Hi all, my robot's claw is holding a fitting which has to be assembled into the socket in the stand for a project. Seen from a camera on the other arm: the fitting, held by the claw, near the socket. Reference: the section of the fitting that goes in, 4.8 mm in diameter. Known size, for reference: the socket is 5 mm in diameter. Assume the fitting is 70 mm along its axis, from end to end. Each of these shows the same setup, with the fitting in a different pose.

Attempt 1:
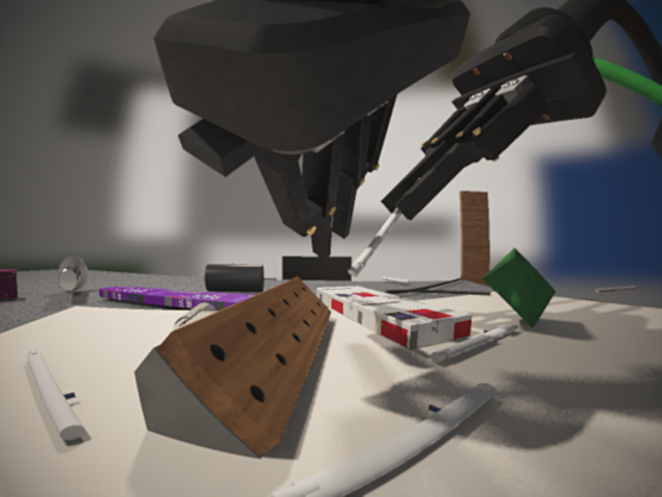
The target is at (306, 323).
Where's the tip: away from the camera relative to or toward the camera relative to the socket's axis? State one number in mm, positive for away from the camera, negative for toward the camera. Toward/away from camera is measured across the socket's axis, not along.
-1.3
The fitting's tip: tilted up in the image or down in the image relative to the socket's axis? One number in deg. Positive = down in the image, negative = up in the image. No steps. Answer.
8.3
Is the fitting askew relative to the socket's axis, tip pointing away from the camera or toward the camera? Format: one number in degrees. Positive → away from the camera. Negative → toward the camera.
-27.2
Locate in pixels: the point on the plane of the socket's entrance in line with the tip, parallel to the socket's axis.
(302, 320)

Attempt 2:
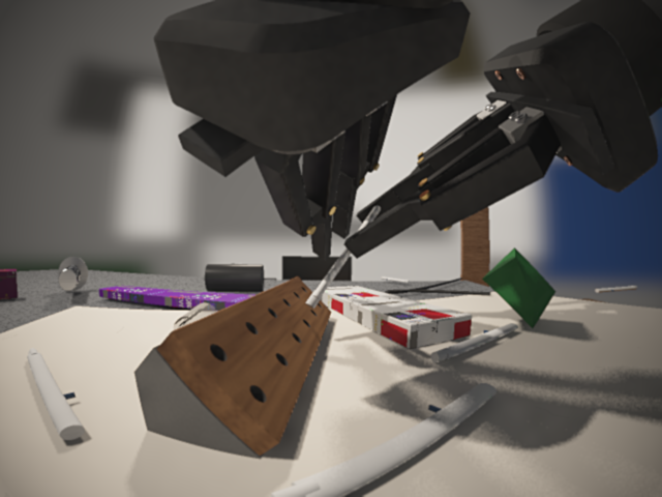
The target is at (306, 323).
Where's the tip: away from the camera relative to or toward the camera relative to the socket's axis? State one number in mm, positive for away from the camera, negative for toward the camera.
9.5
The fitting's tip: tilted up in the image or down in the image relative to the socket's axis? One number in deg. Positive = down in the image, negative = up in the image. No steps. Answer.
11.5
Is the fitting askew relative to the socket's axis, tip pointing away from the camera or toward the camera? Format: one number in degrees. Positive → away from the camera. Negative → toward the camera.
-27.9
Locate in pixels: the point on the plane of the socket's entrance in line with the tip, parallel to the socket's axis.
(303, 311)

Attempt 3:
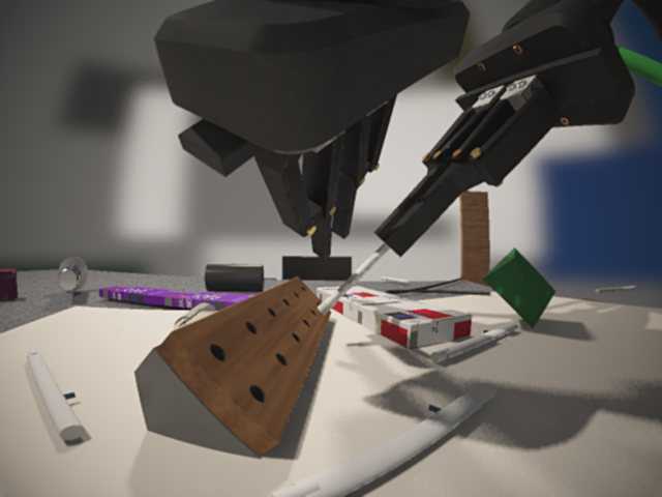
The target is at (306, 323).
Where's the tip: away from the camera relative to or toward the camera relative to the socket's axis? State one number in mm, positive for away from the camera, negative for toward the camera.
3.6
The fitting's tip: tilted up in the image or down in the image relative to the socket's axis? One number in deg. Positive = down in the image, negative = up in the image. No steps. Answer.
1.0
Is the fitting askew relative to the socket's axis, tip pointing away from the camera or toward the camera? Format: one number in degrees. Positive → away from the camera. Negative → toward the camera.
-1.7
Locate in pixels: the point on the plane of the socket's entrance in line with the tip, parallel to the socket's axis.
(308, 322)

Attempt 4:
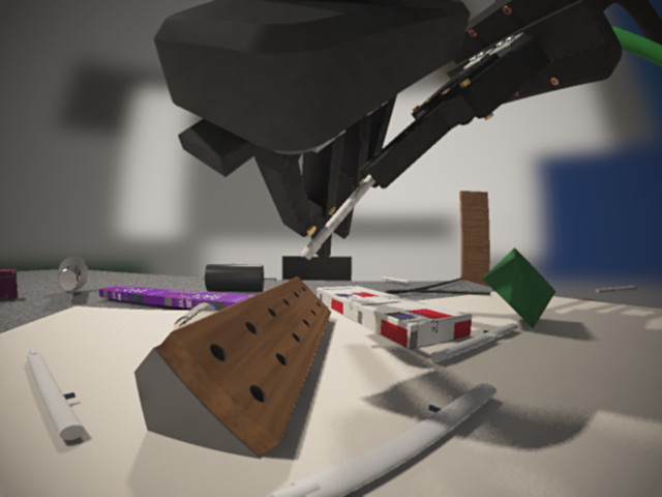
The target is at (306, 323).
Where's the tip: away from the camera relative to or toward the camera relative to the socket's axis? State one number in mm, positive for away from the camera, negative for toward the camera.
-6.2
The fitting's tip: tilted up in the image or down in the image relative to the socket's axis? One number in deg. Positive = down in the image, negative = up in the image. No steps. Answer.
5.0
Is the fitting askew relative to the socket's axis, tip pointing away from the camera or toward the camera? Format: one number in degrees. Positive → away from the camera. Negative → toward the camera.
0.5
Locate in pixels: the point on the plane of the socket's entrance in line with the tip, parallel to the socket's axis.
(270, 291)

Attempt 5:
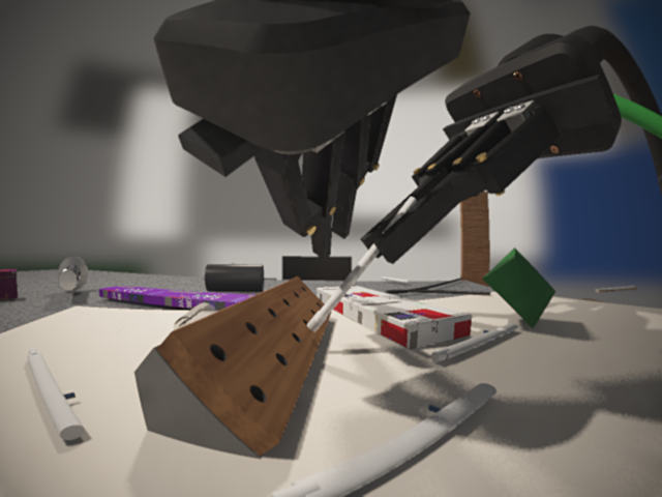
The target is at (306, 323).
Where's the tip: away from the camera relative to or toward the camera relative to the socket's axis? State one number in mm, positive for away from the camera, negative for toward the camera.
-6.1
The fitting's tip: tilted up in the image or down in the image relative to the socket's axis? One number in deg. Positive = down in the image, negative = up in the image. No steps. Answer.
7.2
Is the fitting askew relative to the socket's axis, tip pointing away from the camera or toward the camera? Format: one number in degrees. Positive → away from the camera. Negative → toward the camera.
2.1
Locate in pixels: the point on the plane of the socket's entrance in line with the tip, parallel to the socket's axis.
(308, 331)

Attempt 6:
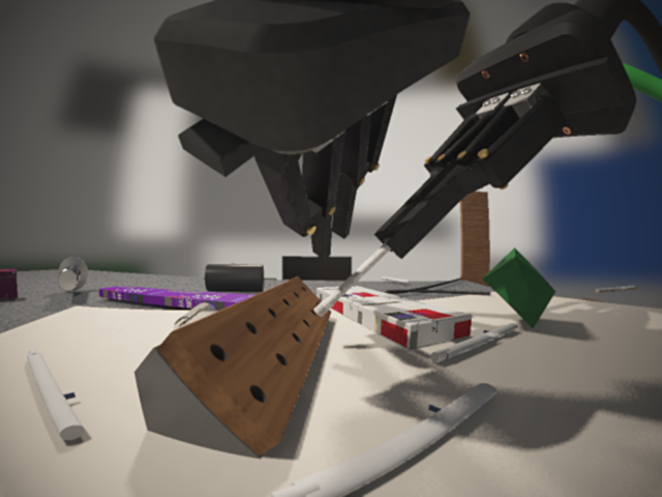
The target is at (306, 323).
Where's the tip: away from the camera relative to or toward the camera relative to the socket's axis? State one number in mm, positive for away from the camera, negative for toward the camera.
0.0
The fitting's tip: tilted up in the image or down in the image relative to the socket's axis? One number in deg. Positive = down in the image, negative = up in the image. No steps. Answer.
0.0
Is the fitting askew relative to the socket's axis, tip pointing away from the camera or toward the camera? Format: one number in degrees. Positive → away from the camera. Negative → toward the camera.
0.0
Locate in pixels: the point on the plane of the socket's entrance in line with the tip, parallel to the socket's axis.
(306, 323)

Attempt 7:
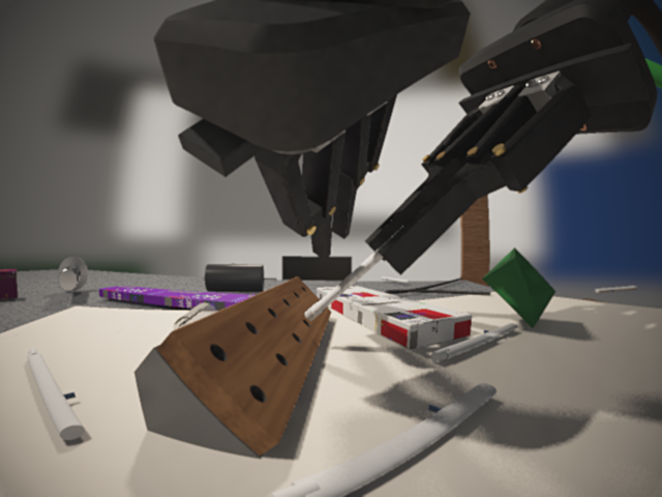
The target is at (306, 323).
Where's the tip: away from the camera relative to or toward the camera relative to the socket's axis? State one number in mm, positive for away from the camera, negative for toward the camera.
-0.8
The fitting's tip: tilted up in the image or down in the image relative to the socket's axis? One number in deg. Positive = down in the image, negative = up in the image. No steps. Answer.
-2.2
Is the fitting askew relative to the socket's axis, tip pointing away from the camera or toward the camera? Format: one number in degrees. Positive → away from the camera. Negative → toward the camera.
17.3
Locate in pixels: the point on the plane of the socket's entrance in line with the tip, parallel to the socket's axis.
(303, 321)

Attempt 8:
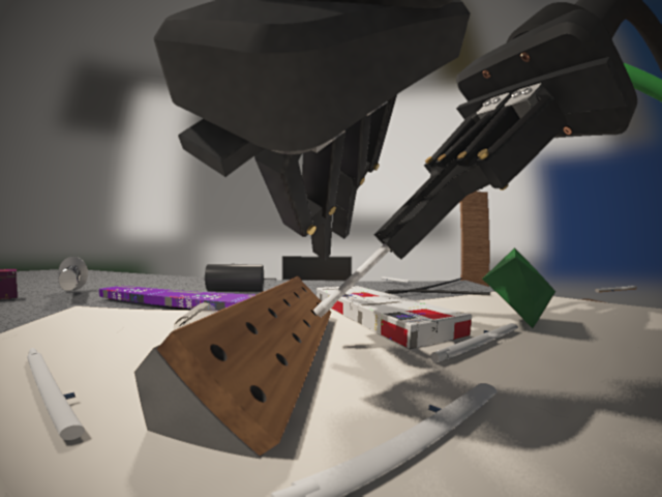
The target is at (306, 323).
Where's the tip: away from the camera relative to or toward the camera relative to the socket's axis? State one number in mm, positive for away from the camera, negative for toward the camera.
-0.1
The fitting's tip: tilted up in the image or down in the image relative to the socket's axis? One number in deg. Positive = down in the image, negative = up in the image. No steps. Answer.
-0.1
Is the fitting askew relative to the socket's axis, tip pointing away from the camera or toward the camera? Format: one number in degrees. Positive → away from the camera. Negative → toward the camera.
0.2
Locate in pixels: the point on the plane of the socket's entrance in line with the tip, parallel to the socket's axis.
(306, 323)
